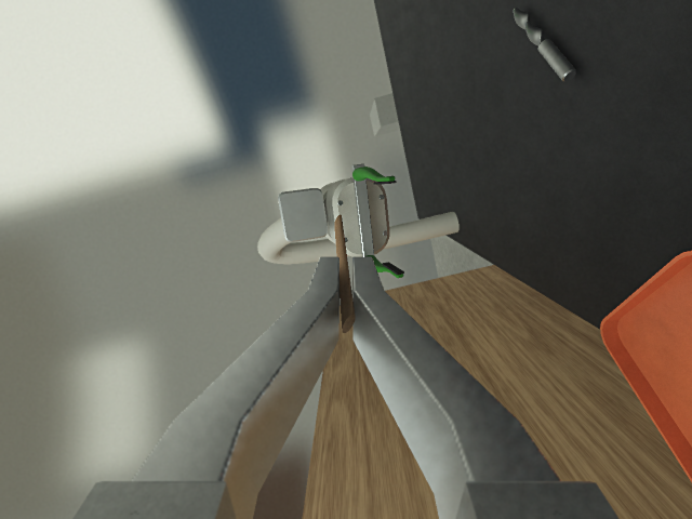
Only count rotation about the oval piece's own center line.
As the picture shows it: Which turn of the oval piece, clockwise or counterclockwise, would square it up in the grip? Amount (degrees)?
Counterclockwise, 23.7°
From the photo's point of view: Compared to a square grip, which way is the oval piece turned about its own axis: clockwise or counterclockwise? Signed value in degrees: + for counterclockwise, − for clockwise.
-23.7
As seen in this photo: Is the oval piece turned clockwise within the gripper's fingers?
Yes
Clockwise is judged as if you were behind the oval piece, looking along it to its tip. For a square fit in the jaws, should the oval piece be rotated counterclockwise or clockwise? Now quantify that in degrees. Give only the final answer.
Counterclockwise, 23.7°
